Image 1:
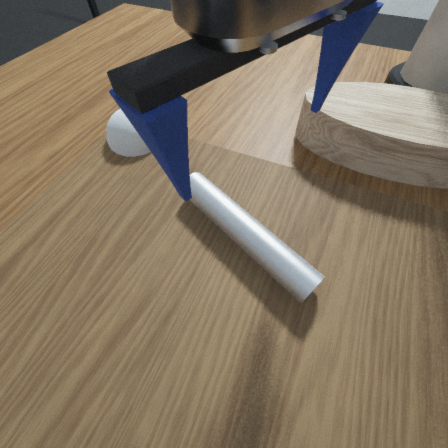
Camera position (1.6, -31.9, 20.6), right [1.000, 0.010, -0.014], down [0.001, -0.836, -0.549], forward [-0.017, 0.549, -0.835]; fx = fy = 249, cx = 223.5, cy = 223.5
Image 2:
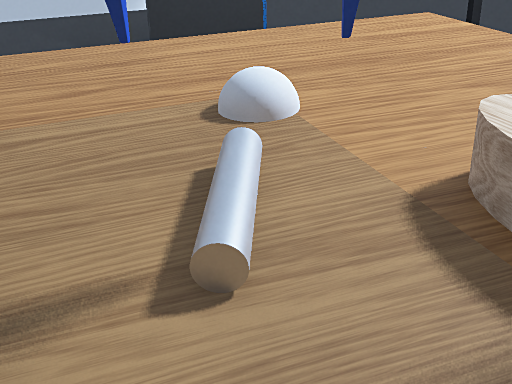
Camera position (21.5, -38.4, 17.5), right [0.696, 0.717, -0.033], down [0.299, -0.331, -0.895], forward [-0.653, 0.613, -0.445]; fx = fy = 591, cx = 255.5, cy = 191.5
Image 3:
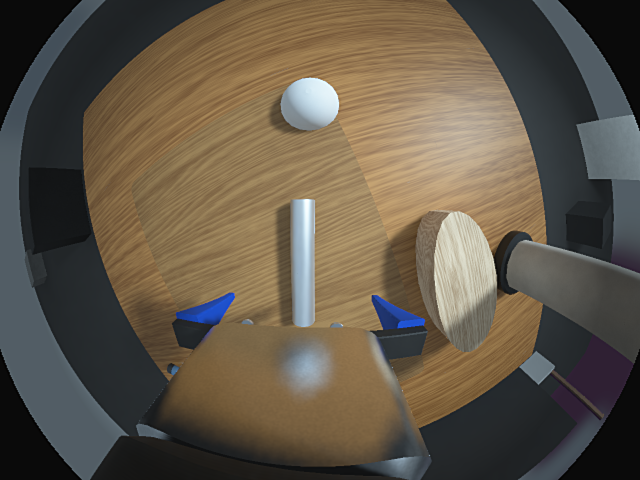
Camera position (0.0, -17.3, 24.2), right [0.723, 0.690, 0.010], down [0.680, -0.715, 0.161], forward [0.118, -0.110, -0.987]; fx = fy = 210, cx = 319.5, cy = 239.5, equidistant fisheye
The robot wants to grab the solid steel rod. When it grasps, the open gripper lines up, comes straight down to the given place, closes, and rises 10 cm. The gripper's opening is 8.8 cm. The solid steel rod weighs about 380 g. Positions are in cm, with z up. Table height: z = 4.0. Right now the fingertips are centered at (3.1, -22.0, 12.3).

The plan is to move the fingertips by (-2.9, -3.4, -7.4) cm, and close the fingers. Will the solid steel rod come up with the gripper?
No

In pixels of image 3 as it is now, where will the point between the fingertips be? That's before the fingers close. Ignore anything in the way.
(262, 269)

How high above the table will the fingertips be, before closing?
0.9 cm

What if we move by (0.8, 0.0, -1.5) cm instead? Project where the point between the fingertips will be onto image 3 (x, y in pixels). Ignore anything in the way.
(311, 296)

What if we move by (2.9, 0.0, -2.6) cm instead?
(332, 307)
